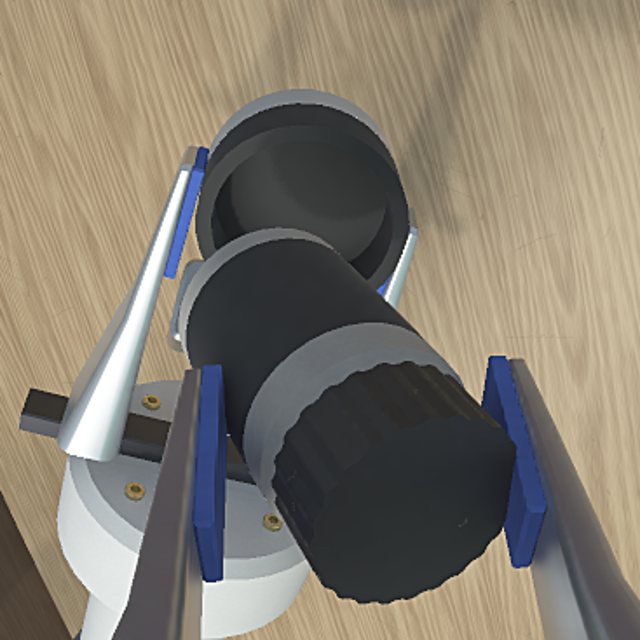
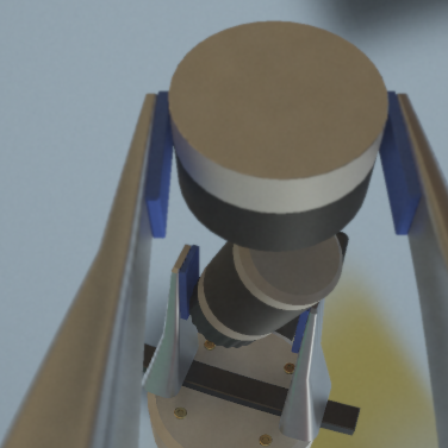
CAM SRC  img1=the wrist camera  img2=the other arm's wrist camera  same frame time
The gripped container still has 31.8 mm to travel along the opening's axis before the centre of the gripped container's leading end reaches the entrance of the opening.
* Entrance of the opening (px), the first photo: (302, 226)
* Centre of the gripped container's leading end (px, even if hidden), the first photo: (263, 307)
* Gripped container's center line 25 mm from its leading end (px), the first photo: (324, 388)
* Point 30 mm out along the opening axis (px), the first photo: (306, 304)
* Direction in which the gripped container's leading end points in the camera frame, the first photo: [-0.38, -0.49, 0.78]
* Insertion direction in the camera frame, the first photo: [-0.04, -0.55, 0.84]
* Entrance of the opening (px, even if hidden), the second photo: (273, 168)
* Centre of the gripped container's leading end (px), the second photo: (295, 248)
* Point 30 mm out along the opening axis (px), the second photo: (268, 240)
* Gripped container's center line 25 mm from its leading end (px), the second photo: (260, 280)
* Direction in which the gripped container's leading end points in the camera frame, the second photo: [0.34, -0.56, -0.76]
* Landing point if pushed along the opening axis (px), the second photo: (306, 174)
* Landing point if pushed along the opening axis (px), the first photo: (265, 224)

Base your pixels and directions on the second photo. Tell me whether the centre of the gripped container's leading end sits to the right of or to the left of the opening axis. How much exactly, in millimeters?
7 mm right

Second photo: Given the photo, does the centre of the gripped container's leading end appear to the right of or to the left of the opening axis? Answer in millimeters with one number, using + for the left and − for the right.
-7

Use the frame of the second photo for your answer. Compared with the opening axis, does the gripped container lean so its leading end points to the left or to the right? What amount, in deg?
20° right

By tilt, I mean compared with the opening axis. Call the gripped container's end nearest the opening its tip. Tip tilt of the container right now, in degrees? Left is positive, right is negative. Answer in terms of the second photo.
-20°

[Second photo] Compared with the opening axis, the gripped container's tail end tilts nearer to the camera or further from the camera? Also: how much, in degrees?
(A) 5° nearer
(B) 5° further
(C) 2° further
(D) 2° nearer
B

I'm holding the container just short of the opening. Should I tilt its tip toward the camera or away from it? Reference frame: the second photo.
Away from the camera.

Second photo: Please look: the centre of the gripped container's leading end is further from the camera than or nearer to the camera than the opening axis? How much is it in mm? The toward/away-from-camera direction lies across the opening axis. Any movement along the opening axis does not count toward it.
1 mm nearer

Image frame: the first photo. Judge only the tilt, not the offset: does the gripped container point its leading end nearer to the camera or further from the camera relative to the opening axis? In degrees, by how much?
1° further

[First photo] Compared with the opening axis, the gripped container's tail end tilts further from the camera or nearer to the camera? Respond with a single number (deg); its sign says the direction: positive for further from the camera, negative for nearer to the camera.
-1

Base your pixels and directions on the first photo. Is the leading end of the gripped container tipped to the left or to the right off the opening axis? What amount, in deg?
20° left

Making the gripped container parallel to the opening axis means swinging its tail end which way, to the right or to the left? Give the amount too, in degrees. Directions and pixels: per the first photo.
20° left
